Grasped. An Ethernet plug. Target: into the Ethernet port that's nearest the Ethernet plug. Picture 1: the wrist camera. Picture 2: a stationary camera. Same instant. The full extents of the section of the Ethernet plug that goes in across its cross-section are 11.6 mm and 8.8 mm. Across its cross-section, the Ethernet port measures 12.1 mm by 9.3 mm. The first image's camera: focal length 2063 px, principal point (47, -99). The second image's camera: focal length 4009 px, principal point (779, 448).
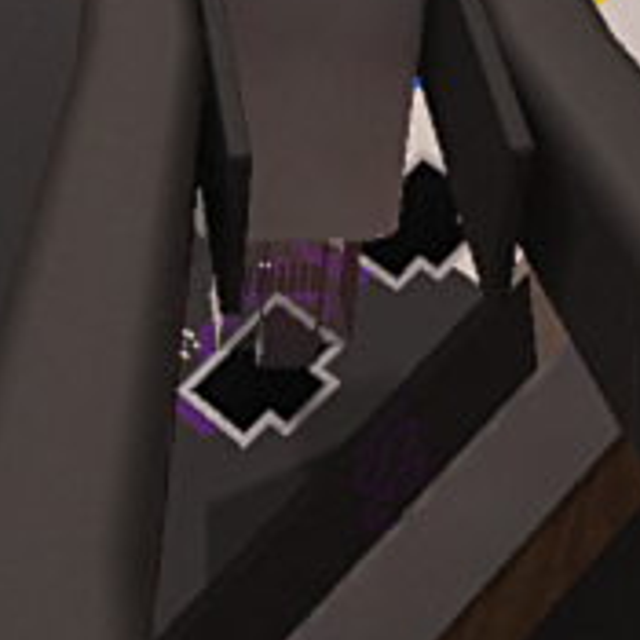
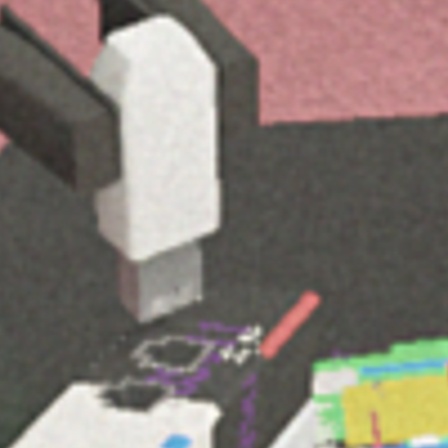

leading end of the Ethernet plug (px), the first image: (279, 323)
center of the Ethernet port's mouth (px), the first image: (261, 367)
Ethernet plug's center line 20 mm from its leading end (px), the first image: (293, 151)
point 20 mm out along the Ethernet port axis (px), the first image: (227, 252)
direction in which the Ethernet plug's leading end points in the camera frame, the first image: [0.00, 0.83, 0.56]
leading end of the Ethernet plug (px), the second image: (161, 300)
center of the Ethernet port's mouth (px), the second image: (178, 354)
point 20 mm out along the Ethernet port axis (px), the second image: (182, 240)
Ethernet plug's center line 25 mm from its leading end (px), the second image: (156, 178)
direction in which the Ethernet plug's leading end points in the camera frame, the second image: [-0.07, 0.76, 0.65]
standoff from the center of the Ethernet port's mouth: 0.0095 m
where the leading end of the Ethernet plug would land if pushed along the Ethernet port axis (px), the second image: (159, 354)
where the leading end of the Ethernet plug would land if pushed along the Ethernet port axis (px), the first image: (293, 375)
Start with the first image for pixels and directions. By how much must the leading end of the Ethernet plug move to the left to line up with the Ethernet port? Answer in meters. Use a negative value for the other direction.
0.0027
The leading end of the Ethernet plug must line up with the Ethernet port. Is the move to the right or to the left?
left
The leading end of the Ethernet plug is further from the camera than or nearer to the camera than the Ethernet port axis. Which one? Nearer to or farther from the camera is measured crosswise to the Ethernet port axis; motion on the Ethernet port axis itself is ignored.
nearer
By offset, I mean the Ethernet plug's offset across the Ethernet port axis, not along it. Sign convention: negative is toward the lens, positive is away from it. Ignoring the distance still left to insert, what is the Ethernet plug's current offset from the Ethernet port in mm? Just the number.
-1.6
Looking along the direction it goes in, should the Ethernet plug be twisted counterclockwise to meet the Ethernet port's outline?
Yes.
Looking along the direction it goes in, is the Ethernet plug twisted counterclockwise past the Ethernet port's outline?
No.
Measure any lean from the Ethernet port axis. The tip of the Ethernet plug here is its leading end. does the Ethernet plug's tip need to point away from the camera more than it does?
yes
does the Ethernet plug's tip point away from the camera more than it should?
no
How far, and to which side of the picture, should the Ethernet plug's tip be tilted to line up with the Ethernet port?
14° to the right
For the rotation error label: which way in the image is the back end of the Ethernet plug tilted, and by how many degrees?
Right, 14°
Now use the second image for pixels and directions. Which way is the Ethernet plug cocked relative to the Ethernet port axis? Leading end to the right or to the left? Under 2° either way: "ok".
right
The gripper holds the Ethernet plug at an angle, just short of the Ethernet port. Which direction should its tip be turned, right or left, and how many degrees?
Left, 4 degrees
